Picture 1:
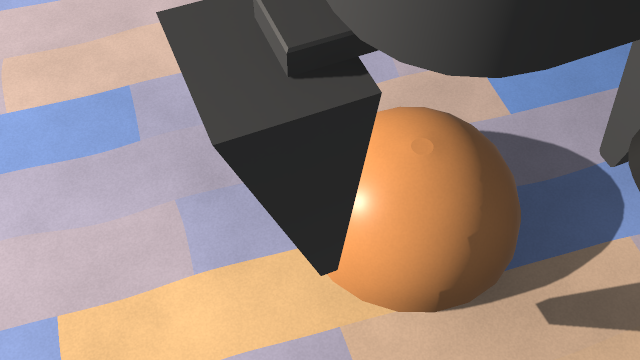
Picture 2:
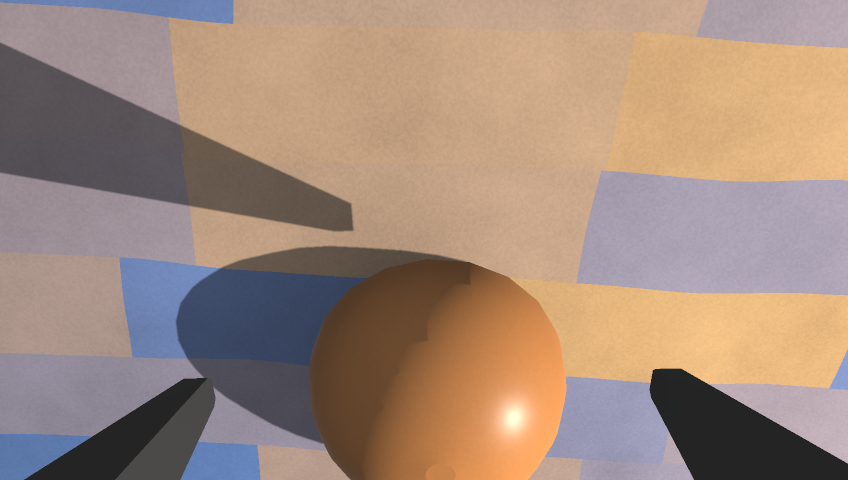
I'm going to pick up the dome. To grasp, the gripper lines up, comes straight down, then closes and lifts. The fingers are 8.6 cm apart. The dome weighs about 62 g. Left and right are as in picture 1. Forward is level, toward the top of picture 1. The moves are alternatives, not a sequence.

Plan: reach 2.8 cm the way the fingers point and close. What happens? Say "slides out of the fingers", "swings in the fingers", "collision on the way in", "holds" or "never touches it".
slides out of the fingers

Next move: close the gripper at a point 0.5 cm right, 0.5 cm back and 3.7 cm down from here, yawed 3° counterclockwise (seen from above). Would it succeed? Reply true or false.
false
